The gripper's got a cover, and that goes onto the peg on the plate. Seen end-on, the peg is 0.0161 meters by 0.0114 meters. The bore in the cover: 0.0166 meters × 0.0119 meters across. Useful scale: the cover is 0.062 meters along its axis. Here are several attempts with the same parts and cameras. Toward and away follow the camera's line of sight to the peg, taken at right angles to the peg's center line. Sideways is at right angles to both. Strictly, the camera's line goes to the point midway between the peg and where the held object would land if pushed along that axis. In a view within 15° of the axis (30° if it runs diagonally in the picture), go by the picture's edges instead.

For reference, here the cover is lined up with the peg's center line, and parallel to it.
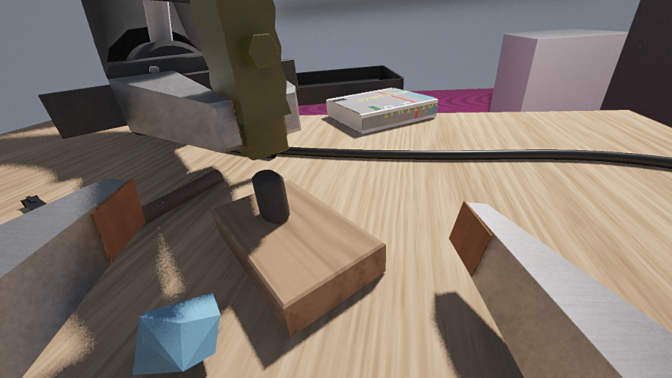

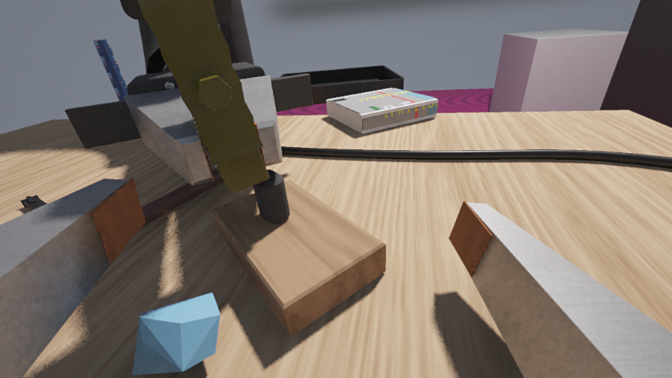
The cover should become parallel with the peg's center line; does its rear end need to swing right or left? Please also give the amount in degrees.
right, 7°

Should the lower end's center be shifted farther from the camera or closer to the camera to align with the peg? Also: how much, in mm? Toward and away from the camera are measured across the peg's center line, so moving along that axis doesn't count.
farther, 3.0 mm

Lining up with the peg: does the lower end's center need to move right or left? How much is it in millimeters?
right, 8.4 mm

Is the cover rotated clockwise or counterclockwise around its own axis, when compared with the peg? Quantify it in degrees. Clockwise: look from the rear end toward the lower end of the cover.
clockwise, 9°

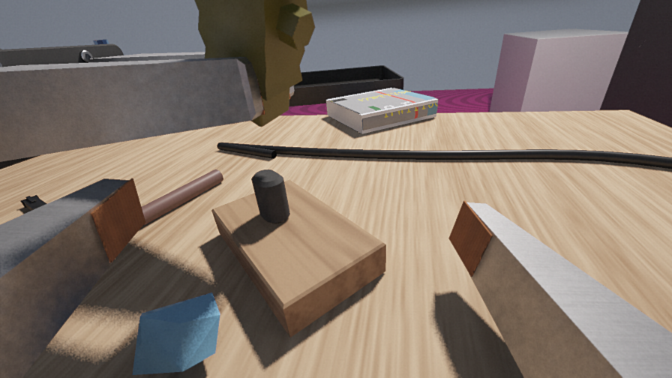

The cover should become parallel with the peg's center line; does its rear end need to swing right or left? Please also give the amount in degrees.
left, 7°

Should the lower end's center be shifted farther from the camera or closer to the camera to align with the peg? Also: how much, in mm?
closer, 2.7 mm

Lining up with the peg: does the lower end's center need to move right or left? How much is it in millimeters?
left, 1.6 mm

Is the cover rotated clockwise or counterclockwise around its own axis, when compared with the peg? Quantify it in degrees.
counterclockwise, 19°

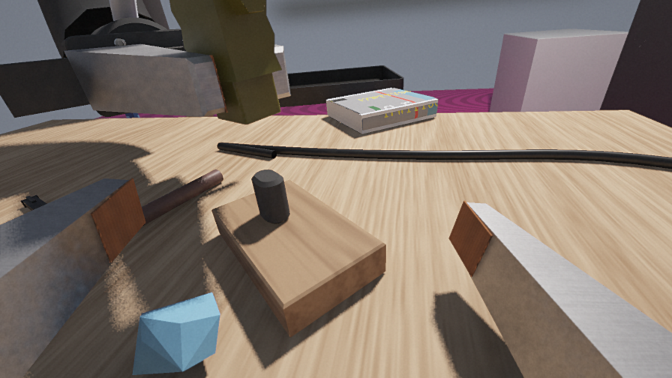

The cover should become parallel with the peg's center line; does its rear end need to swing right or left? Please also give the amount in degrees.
right, 3°

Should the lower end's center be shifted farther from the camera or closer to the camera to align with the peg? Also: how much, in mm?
farther, 0.7 mm

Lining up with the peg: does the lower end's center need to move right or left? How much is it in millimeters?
right, 1.5 mm

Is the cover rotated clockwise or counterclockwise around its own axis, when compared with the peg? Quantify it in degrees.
counterclockwise, 11°

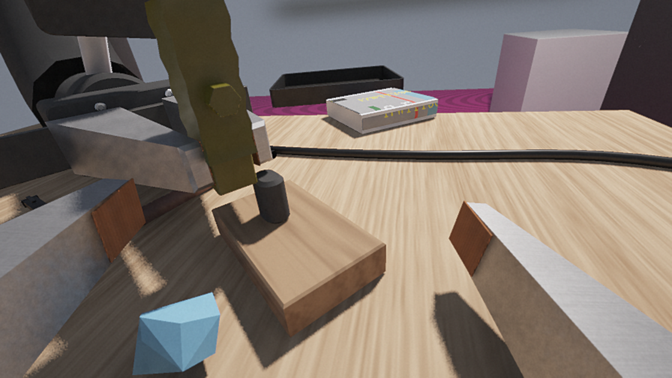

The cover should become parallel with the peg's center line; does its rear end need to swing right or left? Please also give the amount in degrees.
left, 1°

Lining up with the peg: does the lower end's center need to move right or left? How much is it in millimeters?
right, 14.3 mm

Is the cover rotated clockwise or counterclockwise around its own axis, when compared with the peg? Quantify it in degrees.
0°

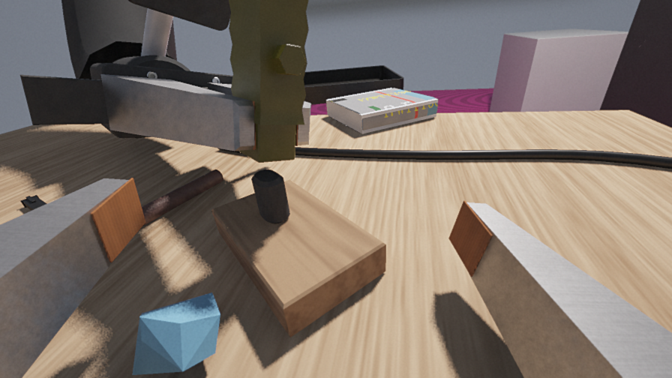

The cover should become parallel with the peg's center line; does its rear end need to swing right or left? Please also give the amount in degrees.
left, 12°

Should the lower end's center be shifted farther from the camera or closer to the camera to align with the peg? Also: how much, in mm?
closer, 0.4 mm

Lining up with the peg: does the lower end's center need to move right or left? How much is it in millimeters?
left, 1.6 mm

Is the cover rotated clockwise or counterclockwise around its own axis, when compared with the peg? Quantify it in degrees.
0°
